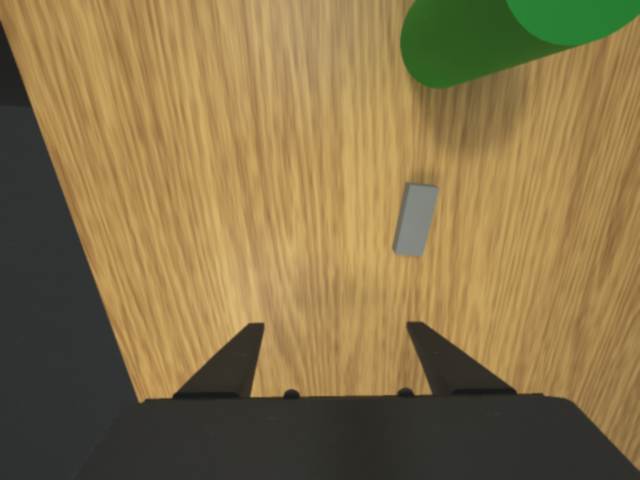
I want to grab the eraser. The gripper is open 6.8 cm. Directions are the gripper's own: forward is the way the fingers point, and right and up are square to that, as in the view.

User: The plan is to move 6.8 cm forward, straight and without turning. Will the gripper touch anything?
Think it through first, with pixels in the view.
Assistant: Path of the gripper's tip: [335, 325] to [329, 264]
Height above the table: 11.9 cm to 5.0 cm
Nothing is in the way.
Answer: No.
